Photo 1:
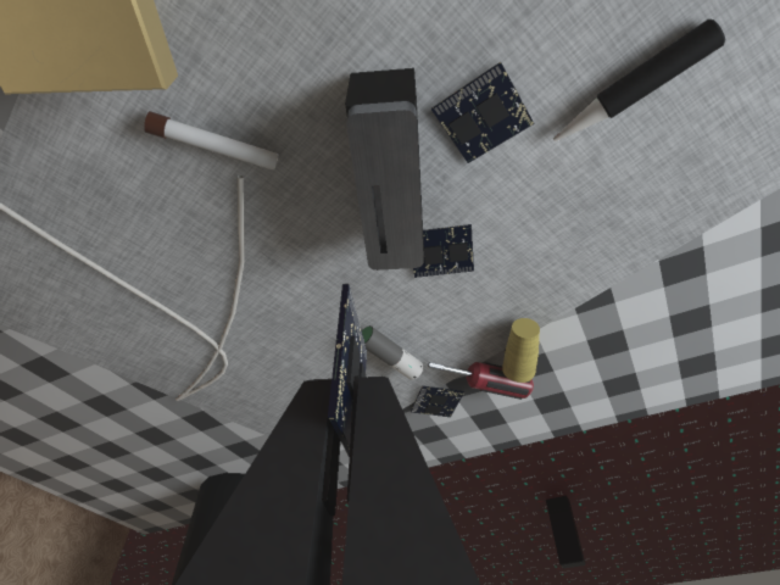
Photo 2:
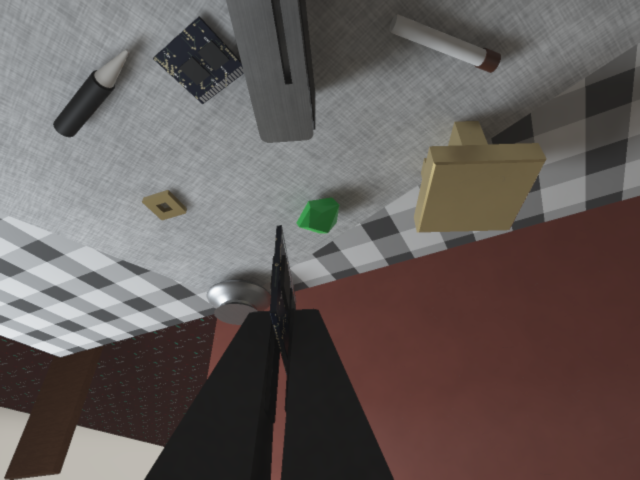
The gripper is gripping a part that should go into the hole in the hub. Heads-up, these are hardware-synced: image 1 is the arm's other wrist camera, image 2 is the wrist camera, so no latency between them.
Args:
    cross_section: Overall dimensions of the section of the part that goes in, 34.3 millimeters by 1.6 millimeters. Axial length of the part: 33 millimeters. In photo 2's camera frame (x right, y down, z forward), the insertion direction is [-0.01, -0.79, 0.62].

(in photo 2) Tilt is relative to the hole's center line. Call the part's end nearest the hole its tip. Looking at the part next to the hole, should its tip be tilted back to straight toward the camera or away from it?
Its tip should be tilted back toward the camera.
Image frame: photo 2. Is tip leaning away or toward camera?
away
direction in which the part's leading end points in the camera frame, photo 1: [0.03, -0.82, 0.57]
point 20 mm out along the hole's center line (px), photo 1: (378, 250)
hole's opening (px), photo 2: (282, 42)
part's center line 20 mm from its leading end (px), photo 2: (285, 314)
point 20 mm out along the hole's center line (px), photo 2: (279, 69)
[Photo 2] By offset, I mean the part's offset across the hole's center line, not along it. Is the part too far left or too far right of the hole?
right
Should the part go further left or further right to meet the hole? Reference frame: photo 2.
left
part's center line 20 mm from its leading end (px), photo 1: (349, 392)
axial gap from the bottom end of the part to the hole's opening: 0.0859 m
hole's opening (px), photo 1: (380, 221)
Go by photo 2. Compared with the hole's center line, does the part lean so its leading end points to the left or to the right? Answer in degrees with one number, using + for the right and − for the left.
0
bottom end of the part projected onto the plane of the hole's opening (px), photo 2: (295, 108)
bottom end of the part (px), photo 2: (287, 265)
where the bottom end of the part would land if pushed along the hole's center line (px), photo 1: (368, 158)
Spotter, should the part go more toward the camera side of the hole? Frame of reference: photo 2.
Yes
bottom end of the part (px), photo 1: (356, 321)
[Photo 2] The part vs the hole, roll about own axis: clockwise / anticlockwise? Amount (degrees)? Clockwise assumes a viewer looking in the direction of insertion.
0°
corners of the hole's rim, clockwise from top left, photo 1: (371, 185), (379, 185), (387, 253), (380, 253)
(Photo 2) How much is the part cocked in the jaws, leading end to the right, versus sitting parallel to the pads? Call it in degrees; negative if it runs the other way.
-2
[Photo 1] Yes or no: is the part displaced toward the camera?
Yes
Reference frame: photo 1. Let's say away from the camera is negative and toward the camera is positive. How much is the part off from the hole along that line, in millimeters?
+29.7 mm
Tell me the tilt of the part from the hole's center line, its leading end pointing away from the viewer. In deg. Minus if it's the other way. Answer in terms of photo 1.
-11
